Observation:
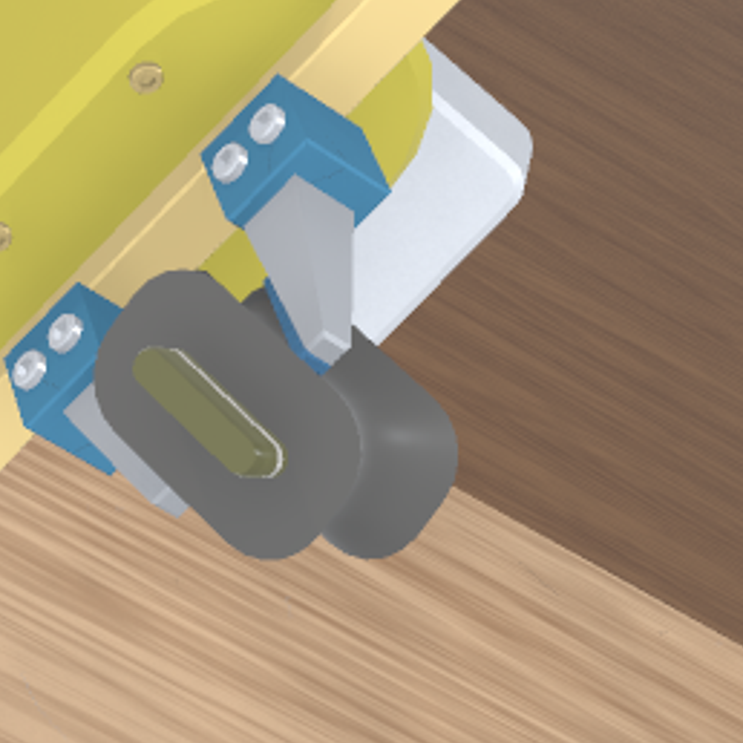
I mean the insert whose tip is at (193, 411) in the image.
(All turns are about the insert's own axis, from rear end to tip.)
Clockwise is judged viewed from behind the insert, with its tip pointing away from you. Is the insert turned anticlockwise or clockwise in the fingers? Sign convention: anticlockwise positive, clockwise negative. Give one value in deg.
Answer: -9
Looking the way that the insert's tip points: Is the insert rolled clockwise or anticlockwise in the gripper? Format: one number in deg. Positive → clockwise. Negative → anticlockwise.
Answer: +9
